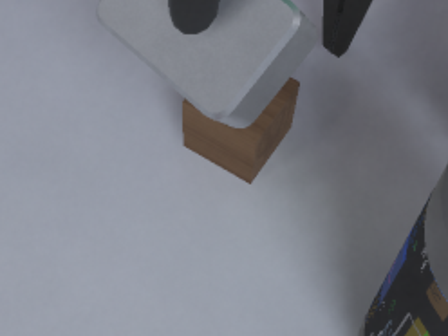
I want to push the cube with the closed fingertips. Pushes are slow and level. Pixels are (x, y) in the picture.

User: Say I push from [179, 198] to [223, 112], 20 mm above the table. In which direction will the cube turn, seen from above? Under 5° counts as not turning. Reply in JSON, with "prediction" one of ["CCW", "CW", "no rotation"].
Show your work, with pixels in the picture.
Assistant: In the picture, it goes mostly up.
The center of mass is at [239, 115]. Projected to the push's height, it's at [240, 110].
The push's line passes left of the center of mass.
Pushing up, left of the center of mass, turns it clockwise.
Answer: {"prediction": "CW"}
